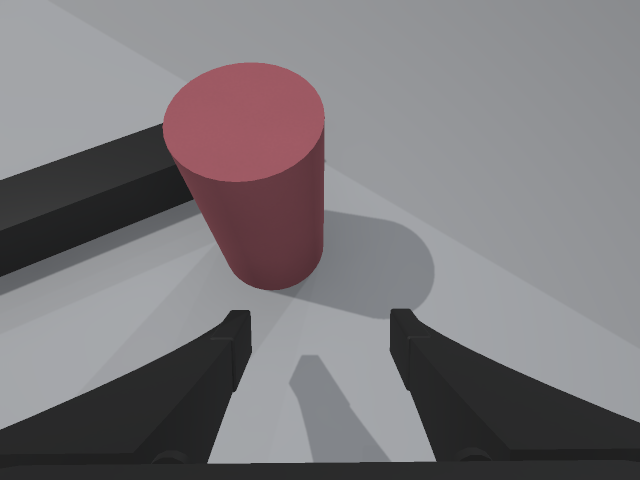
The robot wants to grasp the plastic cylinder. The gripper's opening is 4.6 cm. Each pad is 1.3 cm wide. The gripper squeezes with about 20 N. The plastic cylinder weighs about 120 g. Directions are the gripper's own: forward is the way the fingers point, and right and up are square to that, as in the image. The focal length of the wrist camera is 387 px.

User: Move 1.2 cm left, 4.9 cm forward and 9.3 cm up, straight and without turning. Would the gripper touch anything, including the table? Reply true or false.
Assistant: true

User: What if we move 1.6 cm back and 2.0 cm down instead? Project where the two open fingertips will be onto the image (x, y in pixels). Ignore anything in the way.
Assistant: (244, 415) and (398, 413)
